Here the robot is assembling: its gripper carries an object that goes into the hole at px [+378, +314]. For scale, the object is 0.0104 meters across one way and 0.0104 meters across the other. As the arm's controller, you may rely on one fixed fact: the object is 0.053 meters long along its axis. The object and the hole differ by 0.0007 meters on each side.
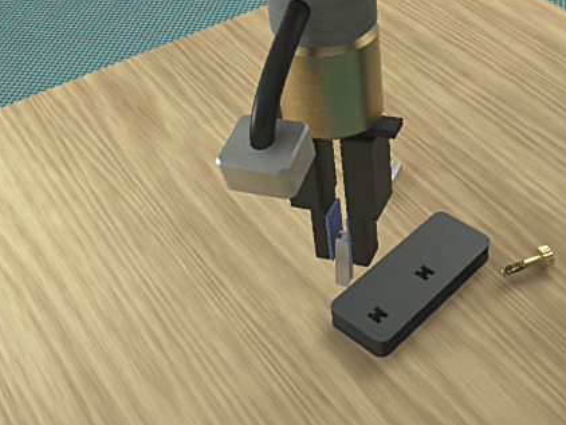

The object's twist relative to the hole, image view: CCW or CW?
CCW

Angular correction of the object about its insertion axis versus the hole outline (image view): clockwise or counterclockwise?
clockwise

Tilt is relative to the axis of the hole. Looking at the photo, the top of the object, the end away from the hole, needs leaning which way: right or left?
left

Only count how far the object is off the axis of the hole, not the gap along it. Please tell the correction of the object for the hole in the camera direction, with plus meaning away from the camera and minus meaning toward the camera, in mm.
-2.1 mm

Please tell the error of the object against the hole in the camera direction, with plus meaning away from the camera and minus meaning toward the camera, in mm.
+2.1 mm

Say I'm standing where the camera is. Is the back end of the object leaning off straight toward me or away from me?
Toward

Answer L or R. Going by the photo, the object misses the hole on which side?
L

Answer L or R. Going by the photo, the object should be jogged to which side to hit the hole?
R

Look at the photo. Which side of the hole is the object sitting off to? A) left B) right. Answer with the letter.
A
